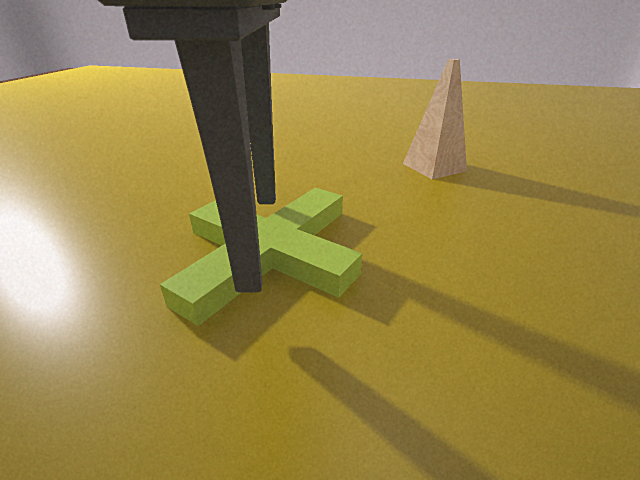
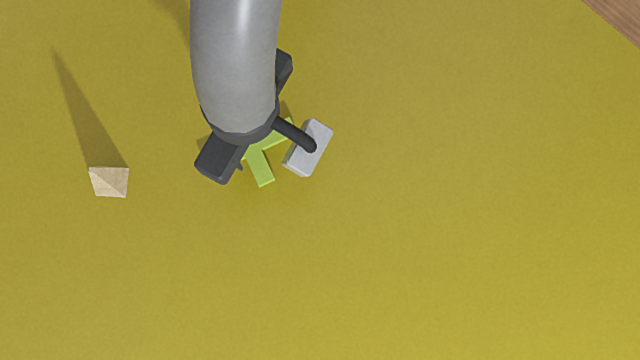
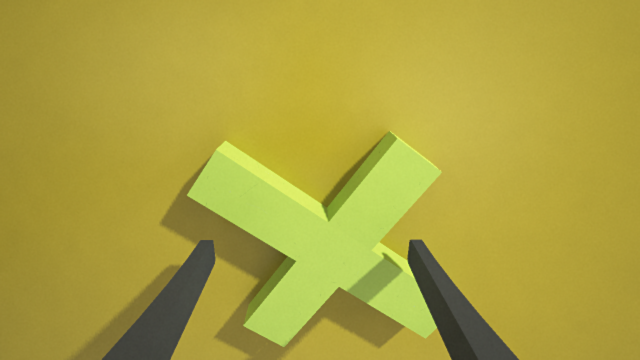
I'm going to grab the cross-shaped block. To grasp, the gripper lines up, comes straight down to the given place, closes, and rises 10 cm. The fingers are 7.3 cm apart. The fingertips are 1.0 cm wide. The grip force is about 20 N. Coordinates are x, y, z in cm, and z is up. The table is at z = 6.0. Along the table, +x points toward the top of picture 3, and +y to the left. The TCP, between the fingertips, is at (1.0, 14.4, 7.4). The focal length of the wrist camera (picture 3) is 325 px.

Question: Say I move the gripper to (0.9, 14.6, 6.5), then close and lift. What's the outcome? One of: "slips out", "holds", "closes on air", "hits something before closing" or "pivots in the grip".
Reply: holds

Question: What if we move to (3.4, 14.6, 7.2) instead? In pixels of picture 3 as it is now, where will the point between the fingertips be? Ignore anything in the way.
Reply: (304, 189)

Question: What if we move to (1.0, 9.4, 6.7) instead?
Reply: (436, 238)

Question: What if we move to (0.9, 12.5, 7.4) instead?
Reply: (362, 252)
